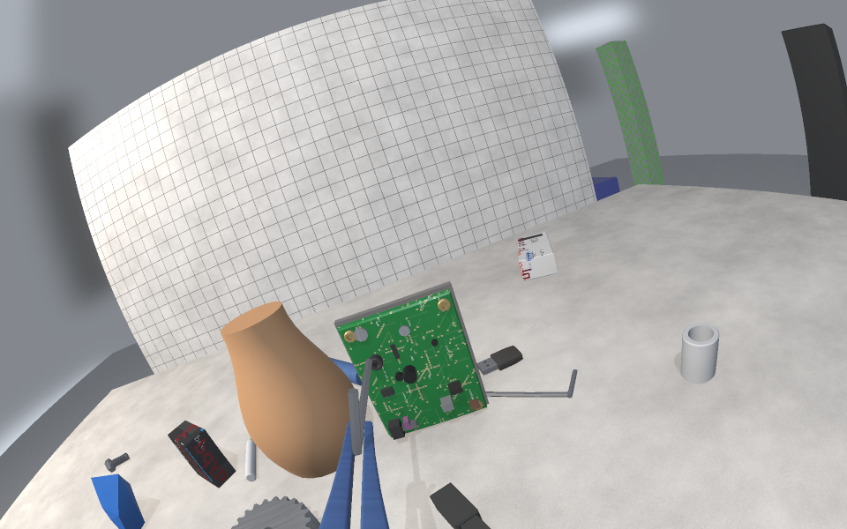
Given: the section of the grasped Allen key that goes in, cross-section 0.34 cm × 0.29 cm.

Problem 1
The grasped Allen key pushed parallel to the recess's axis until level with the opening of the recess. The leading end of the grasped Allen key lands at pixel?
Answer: (370, 344)

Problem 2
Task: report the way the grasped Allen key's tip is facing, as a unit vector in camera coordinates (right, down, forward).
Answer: [-0.06, -0.19, 0.98]

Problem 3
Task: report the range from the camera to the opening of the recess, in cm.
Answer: 19.6 cm

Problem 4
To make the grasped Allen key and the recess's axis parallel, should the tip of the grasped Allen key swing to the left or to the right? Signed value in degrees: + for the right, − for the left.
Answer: -1

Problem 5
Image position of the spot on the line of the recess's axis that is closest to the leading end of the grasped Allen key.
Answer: (374, 383)

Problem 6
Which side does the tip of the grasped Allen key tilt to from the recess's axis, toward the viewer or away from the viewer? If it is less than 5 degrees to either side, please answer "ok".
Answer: ok

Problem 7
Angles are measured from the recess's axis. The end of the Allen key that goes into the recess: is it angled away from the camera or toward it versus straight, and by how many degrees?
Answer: Away from the camera, 3°

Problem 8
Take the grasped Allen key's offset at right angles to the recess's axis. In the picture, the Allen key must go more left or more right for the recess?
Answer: More right

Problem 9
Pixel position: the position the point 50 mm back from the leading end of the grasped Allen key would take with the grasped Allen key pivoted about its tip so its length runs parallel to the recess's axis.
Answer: (363, 428)

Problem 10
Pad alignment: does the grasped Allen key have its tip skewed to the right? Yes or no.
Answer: yes

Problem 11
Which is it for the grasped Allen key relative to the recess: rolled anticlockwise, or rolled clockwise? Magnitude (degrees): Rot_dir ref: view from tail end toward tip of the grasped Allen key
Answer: Can't tell exactly from this view: somewhere between 47 degrees clockwise and 3 degrees clockwise. I'd look again from closer, or from another side.

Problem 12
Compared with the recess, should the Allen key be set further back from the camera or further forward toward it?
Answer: Further back

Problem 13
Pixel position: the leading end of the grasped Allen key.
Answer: (369, 361)

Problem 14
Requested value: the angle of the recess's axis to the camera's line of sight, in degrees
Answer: 30 degrees
